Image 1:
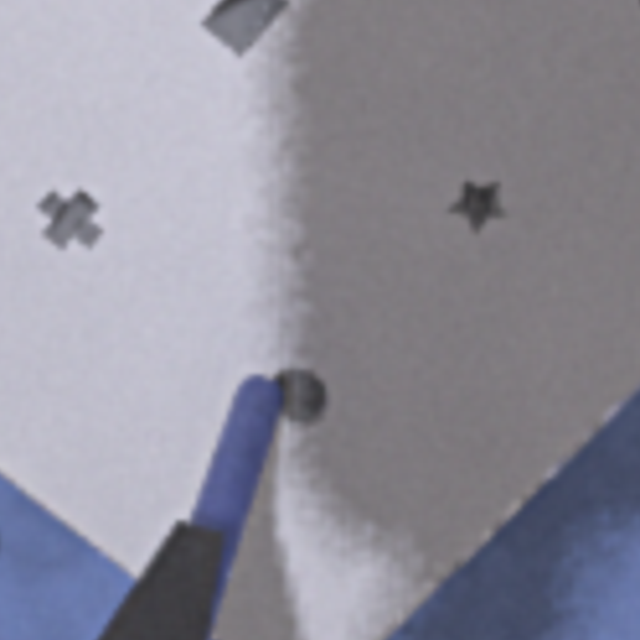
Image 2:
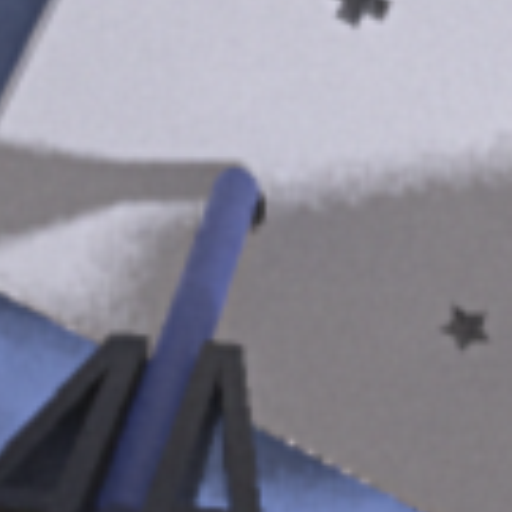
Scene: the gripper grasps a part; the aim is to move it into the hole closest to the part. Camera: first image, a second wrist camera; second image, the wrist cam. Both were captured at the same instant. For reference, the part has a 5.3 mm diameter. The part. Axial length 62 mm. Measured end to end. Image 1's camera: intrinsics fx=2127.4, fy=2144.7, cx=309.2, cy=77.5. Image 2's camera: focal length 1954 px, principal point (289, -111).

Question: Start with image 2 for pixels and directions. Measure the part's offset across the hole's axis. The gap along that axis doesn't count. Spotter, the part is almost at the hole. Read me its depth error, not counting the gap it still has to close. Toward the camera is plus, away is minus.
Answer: +4 mm

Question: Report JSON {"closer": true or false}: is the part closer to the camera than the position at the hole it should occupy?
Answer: {"closer": true}
